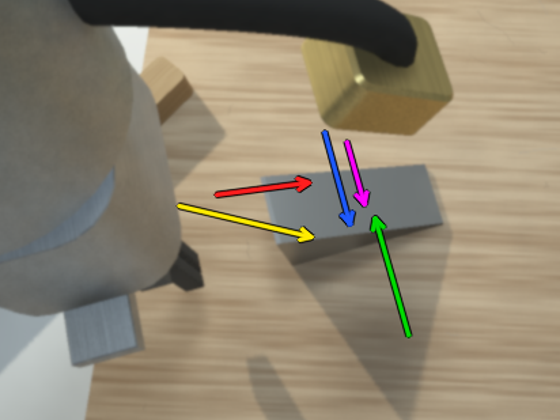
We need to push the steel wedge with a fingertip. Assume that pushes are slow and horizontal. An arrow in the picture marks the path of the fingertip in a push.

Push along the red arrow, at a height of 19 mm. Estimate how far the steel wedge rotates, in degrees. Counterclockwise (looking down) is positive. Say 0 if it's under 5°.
-11
